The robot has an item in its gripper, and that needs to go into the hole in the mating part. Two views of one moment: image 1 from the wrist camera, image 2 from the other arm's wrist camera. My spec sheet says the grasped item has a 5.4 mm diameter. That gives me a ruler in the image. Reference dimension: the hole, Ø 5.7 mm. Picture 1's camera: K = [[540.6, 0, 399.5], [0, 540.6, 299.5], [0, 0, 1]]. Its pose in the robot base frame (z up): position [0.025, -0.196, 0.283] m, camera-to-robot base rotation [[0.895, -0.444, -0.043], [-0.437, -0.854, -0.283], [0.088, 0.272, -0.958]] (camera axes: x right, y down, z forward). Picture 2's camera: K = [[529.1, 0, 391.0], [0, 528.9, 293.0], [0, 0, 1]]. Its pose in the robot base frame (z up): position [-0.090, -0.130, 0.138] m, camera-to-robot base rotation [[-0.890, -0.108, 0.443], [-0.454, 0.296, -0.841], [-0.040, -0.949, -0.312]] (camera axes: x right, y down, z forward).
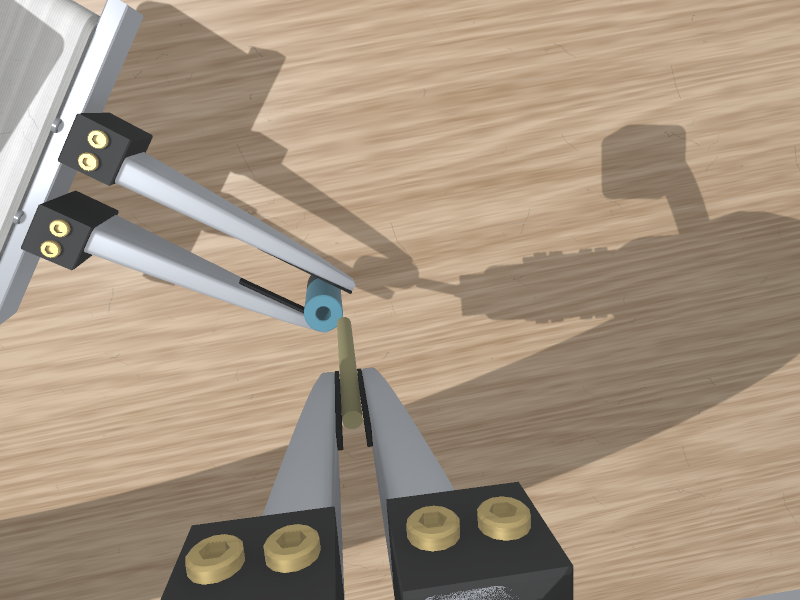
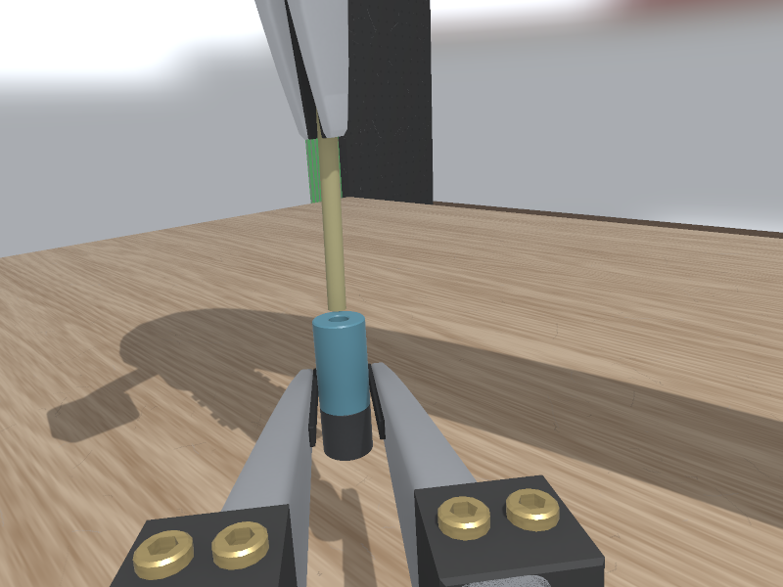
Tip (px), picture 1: x=344, y=323
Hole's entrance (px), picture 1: x=323, y=313
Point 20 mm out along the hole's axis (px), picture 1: x=323, y=332
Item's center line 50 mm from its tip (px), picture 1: x=349, y=383
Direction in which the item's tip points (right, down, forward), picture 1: [-0.13, -0.32, 0.94]
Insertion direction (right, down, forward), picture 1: [-0.13, -0.29, 0.95]
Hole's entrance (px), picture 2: x=338, y=318
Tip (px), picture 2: x=337, y=308
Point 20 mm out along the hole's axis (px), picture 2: x=333, y=247
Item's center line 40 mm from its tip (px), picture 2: x=329, y=169
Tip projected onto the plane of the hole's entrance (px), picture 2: x=337, y=309
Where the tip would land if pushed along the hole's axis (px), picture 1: x=344, y=323
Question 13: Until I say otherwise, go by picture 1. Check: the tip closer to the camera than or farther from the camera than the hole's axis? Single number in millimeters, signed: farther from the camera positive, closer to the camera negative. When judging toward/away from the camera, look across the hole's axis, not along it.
4
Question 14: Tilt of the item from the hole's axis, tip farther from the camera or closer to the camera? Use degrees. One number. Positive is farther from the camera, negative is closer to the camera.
-1
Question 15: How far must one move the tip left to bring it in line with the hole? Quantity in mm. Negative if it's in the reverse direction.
8
